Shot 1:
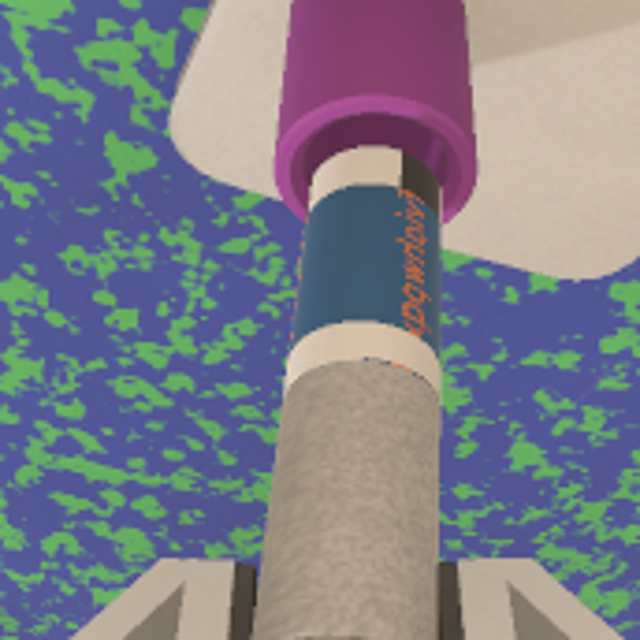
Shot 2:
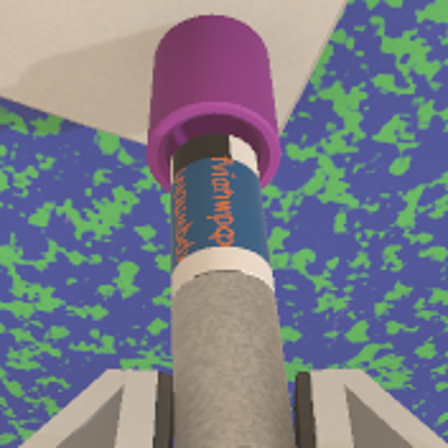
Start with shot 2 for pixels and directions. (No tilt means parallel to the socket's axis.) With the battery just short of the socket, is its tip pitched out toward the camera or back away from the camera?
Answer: Out toward the camera
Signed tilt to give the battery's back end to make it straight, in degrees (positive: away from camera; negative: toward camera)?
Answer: -2°
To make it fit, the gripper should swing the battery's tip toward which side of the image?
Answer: Right
